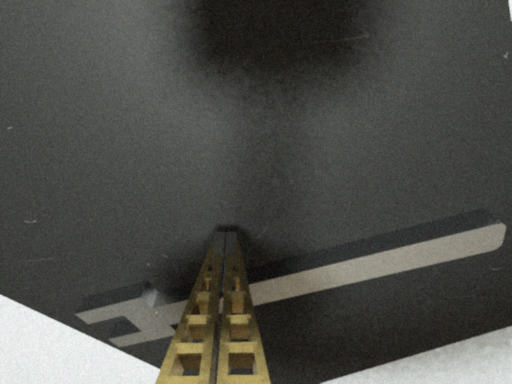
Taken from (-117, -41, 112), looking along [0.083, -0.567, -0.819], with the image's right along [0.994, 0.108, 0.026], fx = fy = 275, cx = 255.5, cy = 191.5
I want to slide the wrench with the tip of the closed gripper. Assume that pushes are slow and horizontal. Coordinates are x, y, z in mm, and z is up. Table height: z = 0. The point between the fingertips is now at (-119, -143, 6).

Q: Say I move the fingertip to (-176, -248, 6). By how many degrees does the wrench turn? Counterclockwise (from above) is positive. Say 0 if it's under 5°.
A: 18

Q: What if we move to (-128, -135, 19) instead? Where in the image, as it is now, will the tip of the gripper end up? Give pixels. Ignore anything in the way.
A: (206, 241)

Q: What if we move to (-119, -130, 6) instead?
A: (227, 216)

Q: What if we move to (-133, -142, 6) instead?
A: (199, 232)

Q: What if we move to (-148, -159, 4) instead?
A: (172, 250)

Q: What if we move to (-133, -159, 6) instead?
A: (199, 255)
